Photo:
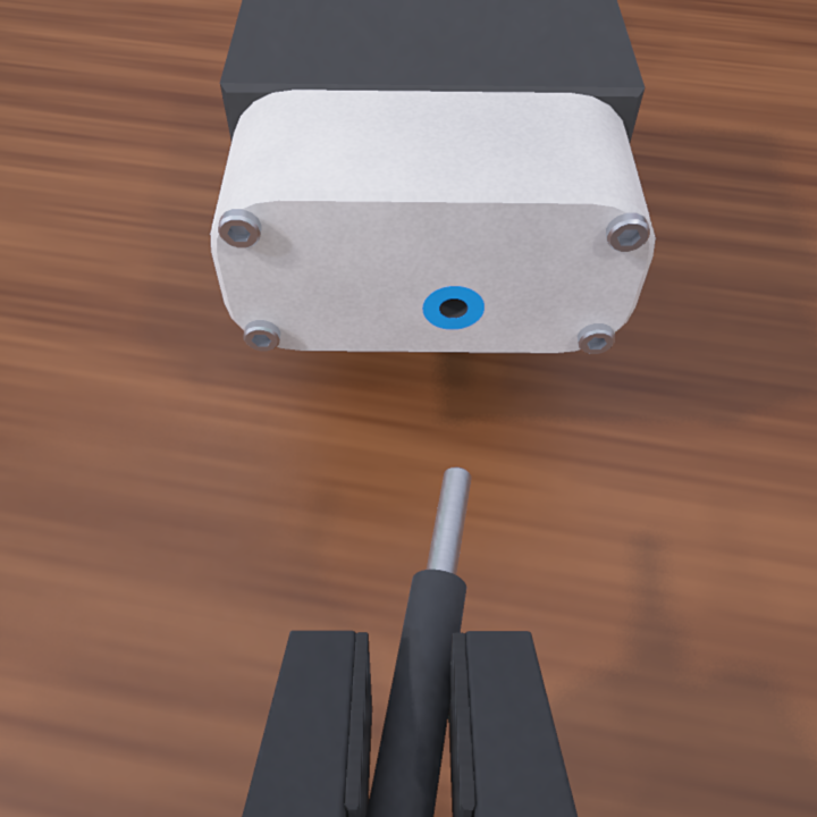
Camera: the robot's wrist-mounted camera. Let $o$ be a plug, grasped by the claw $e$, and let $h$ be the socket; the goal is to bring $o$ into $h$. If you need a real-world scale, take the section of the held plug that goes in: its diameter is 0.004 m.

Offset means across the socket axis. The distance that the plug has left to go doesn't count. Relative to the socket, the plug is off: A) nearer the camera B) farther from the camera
B

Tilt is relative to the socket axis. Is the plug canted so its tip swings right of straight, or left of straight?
Right

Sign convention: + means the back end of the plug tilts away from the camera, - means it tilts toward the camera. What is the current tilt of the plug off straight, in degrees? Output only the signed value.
-5

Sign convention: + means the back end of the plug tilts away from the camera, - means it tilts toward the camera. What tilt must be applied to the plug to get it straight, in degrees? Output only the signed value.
+5
